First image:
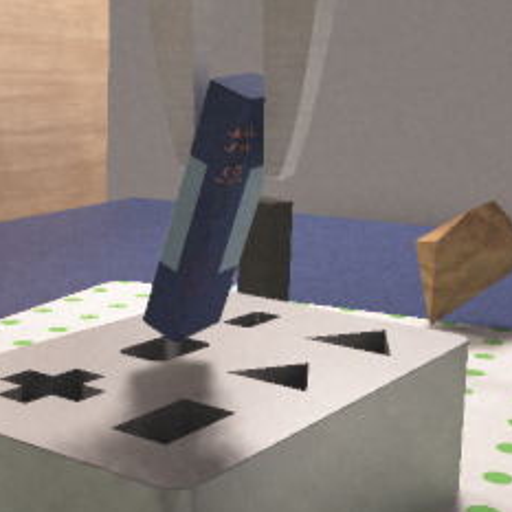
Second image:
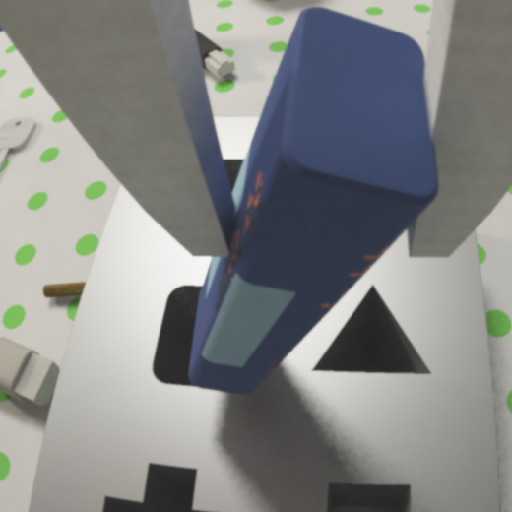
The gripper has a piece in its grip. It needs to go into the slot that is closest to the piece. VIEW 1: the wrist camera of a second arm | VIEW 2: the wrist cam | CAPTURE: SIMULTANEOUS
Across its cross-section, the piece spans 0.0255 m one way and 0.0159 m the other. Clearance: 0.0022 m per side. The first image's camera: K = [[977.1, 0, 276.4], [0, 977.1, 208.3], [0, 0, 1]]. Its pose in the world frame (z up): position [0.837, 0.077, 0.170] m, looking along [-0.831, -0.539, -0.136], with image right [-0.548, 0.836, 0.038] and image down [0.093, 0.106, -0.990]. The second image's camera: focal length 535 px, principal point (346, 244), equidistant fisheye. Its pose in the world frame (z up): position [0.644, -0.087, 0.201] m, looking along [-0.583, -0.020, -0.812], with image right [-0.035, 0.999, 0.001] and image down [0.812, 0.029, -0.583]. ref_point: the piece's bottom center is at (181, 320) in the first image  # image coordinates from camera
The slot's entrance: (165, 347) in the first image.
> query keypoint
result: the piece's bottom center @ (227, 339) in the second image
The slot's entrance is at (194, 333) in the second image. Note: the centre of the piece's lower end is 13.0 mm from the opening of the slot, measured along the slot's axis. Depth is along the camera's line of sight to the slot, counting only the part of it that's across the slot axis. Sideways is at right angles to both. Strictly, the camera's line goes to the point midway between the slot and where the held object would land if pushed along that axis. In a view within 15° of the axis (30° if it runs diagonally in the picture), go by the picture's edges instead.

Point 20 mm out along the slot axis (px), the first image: (166, 290)
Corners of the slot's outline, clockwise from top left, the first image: (112, 351), (170, 333), (215, 344), (160, 363)
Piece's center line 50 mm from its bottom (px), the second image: (280, 239)
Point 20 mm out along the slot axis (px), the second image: (174, 295)
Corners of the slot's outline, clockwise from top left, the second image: (170, 283), (239, 286), (224, 389), (148, 382)
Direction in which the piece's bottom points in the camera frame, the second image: [-0.36, 0.46, 0.81]
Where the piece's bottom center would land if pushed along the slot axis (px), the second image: (236, 361)
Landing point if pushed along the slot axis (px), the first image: (180, 359)

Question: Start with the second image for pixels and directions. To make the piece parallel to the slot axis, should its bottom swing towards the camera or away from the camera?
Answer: Towards

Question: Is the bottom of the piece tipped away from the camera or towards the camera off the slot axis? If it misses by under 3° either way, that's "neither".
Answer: Away

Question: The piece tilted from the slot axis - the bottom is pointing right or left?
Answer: Left

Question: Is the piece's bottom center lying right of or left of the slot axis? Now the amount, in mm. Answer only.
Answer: Right, 6.6 mm

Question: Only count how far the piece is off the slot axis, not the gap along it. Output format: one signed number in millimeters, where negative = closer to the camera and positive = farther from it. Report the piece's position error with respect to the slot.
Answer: -12.9

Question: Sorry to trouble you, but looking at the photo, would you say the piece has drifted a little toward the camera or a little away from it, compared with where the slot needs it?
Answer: toward

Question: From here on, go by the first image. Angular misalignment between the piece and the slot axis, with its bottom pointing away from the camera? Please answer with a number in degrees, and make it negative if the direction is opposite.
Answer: 18

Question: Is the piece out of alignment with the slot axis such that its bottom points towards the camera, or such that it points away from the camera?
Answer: Away
